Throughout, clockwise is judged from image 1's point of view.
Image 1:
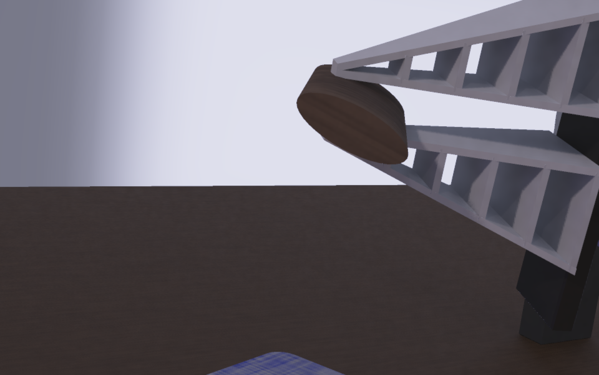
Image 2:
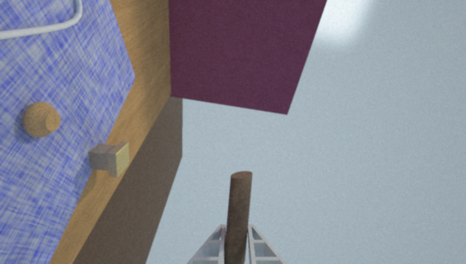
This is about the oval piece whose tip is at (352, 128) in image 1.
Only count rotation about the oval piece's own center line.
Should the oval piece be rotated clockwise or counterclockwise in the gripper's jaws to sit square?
counterclockwise
